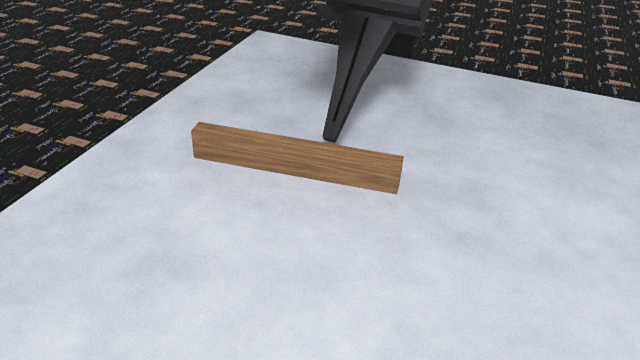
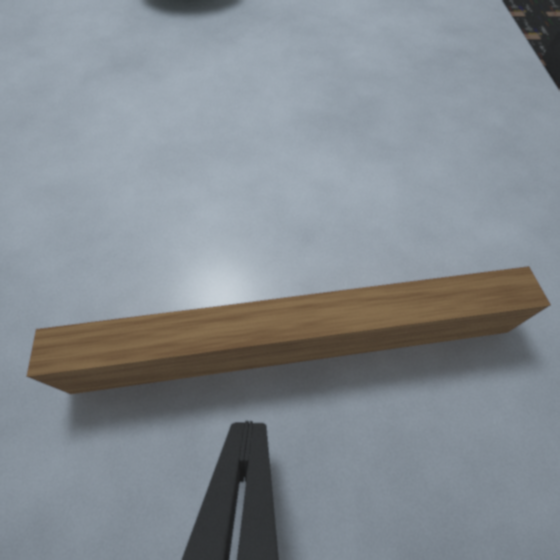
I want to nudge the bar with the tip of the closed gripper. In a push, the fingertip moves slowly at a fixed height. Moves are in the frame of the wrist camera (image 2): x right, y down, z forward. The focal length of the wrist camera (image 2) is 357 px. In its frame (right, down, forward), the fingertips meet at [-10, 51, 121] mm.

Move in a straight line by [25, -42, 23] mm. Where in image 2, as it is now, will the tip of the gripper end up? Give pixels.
[316, 302]

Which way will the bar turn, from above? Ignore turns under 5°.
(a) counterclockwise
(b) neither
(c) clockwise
b

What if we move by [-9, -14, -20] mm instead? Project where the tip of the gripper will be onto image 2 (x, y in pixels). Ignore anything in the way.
[210, 409]

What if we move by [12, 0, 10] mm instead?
[283, 419]
